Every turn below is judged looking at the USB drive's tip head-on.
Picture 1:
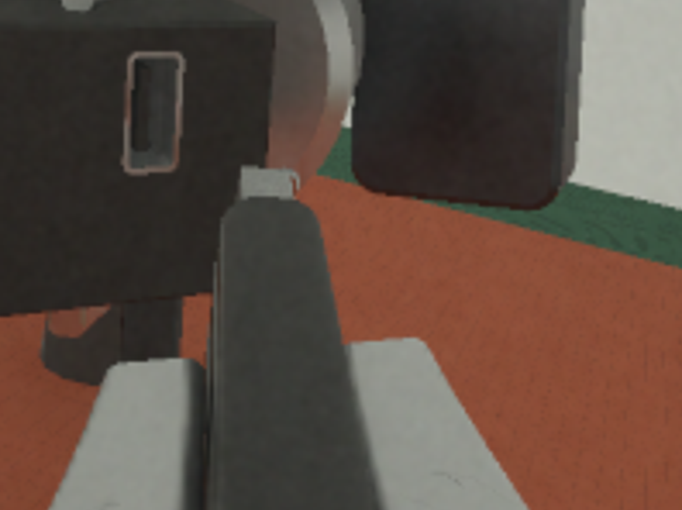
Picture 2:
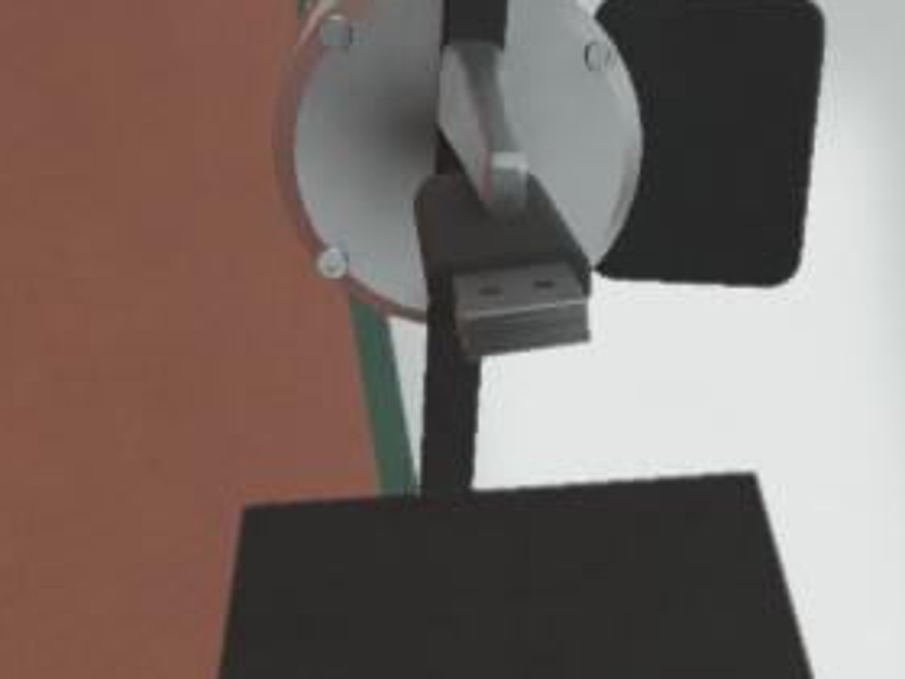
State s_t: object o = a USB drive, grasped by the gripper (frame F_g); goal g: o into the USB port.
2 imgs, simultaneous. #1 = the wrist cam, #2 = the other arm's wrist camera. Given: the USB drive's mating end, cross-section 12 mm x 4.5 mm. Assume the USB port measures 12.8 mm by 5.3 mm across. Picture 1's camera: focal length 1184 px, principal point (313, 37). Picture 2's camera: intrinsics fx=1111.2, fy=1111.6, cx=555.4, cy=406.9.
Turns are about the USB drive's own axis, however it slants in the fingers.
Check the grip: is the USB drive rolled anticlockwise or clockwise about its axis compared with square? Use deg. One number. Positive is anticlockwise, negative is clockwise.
10

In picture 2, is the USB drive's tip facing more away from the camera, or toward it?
Toward
